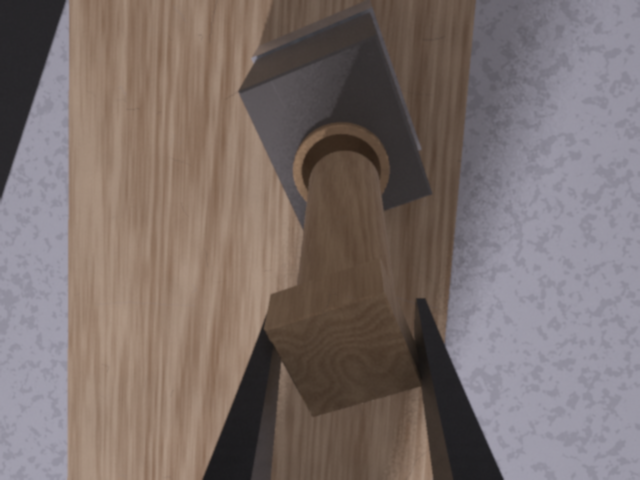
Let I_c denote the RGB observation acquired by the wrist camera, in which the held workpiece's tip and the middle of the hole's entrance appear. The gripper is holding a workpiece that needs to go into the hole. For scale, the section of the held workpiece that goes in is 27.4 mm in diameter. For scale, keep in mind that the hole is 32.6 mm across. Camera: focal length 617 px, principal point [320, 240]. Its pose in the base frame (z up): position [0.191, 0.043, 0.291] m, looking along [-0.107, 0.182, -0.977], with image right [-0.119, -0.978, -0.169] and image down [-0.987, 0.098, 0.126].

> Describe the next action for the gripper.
It's lined up and straight, so push it straight in.
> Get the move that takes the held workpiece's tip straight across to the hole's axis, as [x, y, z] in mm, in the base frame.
[0.3, 1.2, 0.2]
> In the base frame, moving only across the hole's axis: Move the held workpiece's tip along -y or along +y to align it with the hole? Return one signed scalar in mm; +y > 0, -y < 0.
1
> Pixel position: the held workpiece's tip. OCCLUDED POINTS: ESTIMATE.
[344, 182]
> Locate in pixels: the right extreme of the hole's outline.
[381, 171]
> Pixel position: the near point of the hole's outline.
[340, 133]
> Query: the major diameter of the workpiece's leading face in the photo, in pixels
59 px
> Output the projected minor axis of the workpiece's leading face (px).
55 px
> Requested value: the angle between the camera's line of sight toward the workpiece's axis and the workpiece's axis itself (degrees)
22.7°
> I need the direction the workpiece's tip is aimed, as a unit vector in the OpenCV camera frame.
[0.03, -0.47, 0.88]
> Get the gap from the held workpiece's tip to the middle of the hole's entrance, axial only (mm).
10 mm
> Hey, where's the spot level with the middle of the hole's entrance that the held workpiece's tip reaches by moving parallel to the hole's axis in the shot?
[344, 172]
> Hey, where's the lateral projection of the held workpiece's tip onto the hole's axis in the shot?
[341, 181]
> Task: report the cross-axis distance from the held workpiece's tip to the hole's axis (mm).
1 mm
